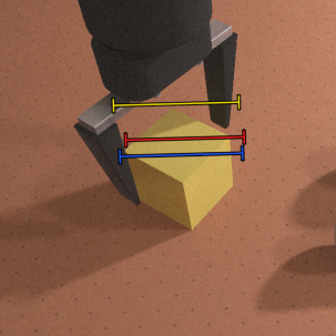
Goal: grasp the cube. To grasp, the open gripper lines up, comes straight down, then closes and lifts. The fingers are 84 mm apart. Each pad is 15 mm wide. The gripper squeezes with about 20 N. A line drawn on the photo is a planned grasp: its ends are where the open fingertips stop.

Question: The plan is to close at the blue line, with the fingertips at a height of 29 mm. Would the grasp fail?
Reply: No.
